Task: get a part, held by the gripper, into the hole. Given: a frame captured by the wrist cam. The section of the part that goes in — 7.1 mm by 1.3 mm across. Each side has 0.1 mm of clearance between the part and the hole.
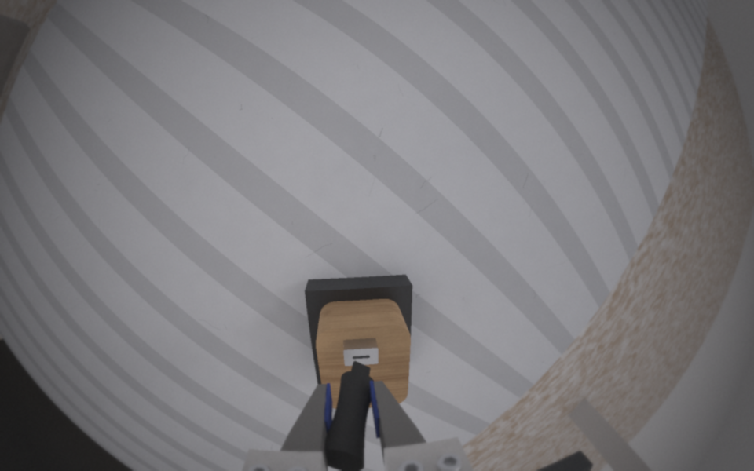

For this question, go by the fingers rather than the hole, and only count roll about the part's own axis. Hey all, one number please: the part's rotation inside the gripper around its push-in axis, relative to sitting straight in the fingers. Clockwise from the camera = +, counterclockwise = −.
29°
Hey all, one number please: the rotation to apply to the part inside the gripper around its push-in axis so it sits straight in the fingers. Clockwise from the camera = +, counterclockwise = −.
-29°
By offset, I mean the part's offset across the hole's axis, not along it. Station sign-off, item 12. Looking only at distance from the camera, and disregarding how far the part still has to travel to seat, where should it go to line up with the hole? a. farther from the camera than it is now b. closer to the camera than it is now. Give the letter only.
a
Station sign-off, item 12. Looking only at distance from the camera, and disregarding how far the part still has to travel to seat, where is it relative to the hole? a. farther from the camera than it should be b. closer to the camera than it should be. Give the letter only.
b
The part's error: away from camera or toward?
Toward the camera.
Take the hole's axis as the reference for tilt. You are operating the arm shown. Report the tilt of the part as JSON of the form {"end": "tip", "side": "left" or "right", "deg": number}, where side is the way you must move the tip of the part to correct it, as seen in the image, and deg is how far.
{"end": "tip", "side": "left", "deg": 11}
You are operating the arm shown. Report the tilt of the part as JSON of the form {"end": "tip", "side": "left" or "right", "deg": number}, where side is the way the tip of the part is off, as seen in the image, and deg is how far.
{"end": "tip", "side": "right", "deg": 11}
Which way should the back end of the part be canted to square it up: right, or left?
It should be canted right.
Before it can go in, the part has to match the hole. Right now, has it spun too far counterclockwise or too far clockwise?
clockwise
